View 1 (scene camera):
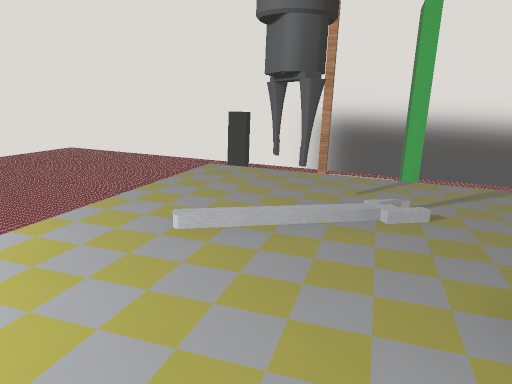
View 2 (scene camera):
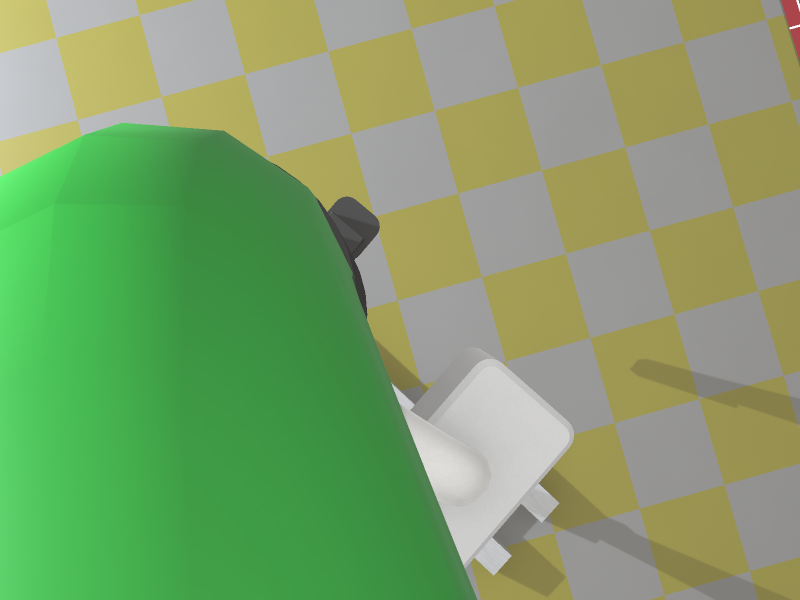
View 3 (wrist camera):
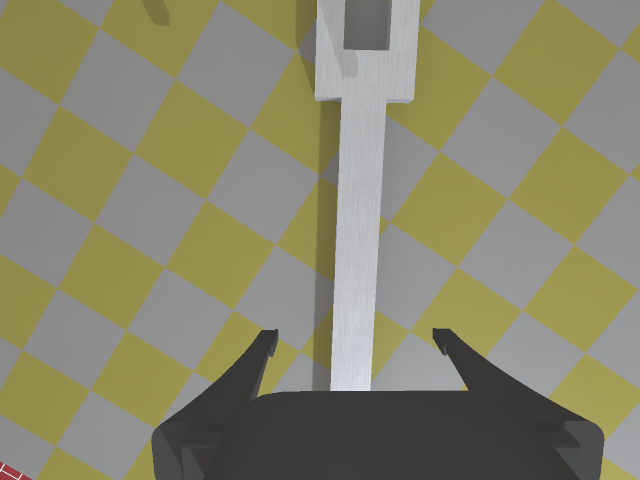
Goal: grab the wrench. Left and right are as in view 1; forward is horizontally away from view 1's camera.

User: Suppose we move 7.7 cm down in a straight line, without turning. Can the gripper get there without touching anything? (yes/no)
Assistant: no
